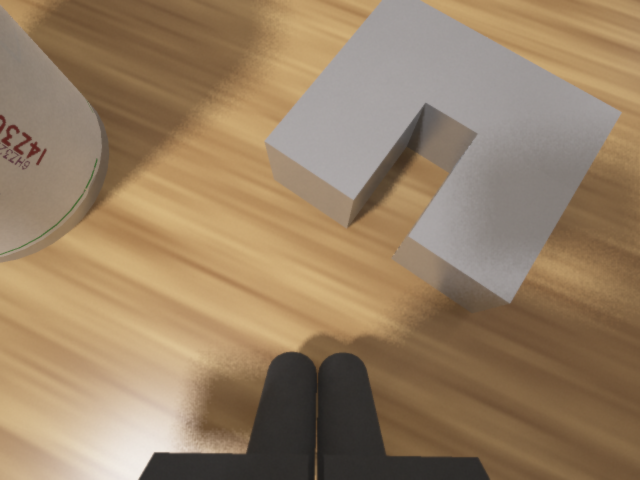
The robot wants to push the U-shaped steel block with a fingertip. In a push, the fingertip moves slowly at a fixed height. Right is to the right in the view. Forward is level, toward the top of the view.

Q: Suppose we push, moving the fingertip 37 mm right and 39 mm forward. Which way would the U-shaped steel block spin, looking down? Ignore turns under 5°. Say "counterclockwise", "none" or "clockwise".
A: counterclockwise
